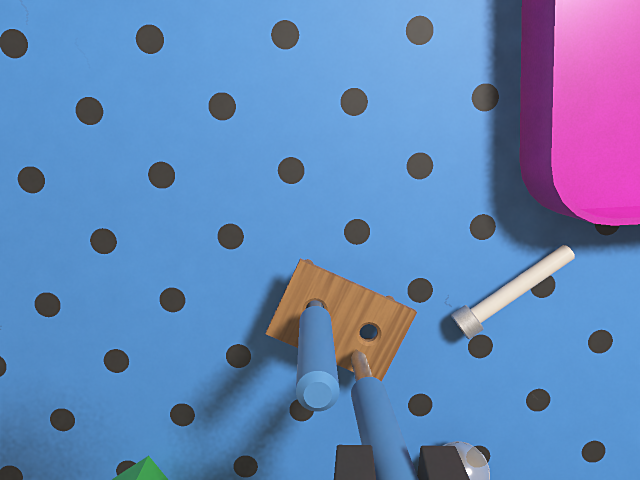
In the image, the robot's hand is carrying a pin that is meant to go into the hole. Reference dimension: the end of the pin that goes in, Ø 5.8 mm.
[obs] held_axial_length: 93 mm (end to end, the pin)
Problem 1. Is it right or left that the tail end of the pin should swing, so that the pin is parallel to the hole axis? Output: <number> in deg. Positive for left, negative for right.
1

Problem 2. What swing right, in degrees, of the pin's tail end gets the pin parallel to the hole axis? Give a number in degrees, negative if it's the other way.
-1

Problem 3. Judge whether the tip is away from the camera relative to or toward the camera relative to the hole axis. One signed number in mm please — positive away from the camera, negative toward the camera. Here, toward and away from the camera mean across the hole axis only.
5.0
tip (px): (355,350)
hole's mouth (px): (369,334)
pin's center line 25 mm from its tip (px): (364,378)
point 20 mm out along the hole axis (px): (375,354)
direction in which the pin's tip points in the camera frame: [-0.04, -0.18, 0.98]
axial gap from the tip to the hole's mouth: 0.2 mm
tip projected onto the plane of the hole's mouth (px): (355,350)
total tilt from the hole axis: 1°
